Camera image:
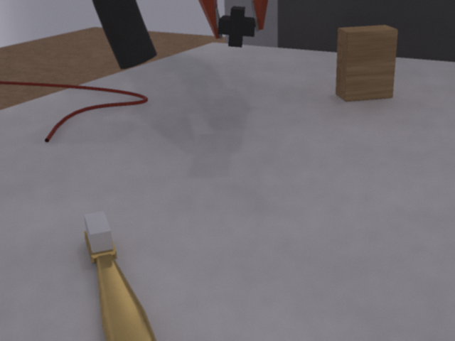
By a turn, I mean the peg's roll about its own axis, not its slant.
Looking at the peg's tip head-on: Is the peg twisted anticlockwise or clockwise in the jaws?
clockwise
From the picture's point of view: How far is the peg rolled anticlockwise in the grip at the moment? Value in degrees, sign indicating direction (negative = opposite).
-16
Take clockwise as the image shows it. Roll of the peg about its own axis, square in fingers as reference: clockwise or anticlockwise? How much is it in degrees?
16° clockwise
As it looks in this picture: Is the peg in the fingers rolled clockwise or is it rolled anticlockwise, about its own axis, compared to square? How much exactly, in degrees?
16° clockwise
